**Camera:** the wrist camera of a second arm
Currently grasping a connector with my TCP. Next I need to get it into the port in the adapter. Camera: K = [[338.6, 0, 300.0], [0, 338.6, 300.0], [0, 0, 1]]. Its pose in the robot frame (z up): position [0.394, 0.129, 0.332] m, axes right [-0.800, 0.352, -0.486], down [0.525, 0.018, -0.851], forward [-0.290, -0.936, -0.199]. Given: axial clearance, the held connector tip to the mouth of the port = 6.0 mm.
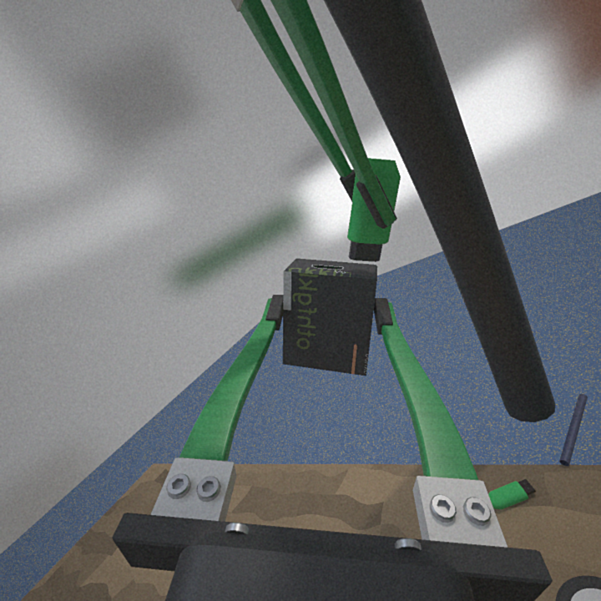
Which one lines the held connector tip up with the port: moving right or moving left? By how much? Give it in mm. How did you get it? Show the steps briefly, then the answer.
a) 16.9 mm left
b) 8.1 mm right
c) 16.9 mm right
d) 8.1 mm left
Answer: Tip at (364, 259), port at (327, 267)
Gap along the axis ≈ 6.0 mm
Pushed straight in, it lands at (363, 272)
Its miss has a component of 36.1 px right
Scale that way ≈ 2.14 px/mm
Offset = 36.1 / 2.14 = 16.9 mm
=> a
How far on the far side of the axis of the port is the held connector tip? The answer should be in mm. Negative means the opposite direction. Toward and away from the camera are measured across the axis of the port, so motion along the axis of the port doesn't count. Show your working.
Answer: Tip at (364, 259), port at (327, 267)
Gap along the axis ≈ 6.0 mm
Pushed straight in, it lands at (363, 272)
Its miss has a component of 2.7 px towards the camera
Scale that way ≈ 0.57 px/mm
Offset = 2.7 / 0.57 = 4.7 mm
=> -4.7
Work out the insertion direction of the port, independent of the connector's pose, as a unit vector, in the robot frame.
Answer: [0.41, -0.33, -0.85]
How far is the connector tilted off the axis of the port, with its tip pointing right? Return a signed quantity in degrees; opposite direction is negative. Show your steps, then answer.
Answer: Tip at (364, 259)
30 mm back along its center line: (375, 191)
If it were straight, that would be at (371, 190)
The difference has a component of 4.3 px right
At about 2.42 px/mm, that's 4.3 / 2.42 = 1.8 mm
Its rear end leans asin(1.8 / 30) = 3° that way, so its tip points left
=> -3
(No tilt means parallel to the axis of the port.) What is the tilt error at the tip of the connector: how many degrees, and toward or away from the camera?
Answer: 4° away from the camera
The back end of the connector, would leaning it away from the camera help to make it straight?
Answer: Yes
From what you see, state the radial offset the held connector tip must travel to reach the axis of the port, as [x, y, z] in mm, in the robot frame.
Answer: [9.3, -11.8, 9.0]
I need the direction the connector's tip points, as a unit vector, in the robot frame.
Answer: [0.41, -0.41, -0.81]
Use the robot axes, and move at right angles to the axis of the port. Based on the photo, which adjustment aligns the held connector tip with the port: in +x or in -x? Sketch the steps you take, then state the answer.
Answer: Move right ≈ -16.9 mm, along [-0.72, 0.46, -0.52]
Move away from the camera ≈ 4.8 mm, along [-0.57, -0.82, 0.05]
x: -16.9 × -0.72 + 4.8 × -0.57 = 9.4 mm
=> +x
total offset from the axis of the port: 17.5 mm
